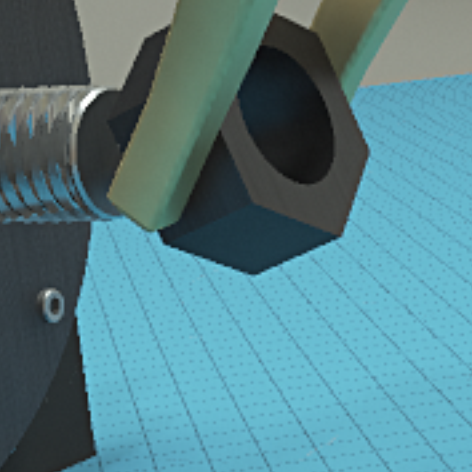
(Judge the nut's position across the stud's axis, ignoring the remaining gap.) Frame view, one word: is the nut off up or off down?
down
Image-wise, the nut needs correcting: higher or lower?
Higher
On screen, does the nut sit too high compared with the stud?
No
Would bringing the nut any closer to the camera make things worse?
No
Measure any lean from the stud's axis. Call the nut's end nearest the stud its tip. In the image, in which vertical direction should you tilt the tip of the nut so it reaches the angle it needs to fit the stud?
Up
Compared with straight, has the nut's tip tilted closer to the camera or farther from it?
Farther from the camera.
